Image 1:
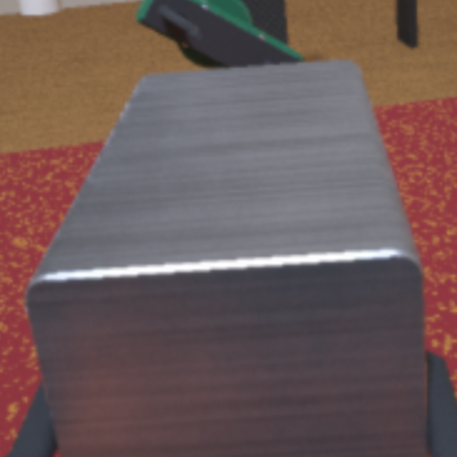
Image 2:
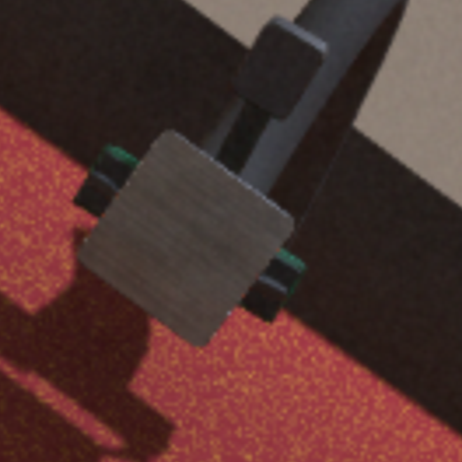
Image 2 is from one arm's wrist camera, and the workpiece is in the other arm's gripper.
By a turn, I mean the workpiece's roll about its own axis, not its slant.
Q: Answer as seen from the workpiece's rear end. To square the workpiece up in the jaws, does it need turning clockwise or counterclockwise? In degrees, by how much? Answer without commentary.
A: 5 deg clockwise

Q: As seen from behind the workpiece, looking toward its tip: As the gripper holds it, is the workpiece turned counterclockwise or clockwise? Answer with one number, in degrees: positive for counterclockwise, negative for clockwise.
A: +5
